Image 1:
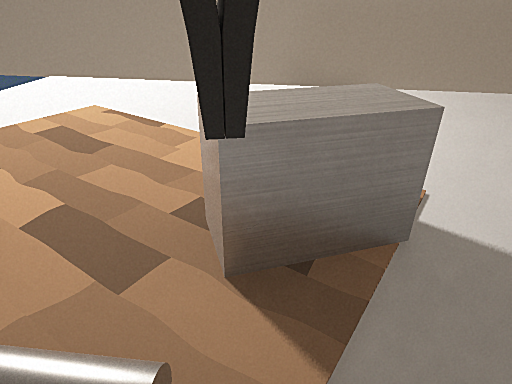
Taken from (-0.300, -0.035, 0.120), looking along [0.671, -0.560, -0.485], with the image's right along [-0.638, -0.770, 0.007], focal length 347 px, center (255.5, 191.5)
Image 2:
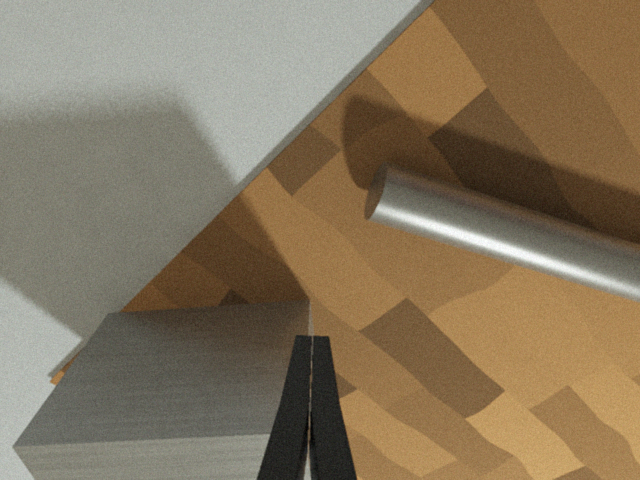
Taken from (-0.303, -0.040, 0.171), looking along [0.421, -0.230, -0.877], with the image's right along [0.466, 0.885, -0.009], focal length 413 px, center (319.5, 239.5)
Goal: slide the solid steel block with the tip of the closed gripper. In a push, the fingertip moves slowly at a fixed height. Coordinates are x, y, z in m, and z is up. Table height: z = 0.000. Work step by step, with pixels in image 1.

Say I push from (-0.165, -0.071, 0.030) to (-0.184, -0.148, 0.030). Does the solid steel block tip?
Center of mass: (308, 171)
Path: (125, 228) to (279, 192)
The push is 0.030 m up, and the edge of the base is 0.054 m past the center of mass.
Tipping takes table friction over about 1.8, and most tables have less.
Answer: No.
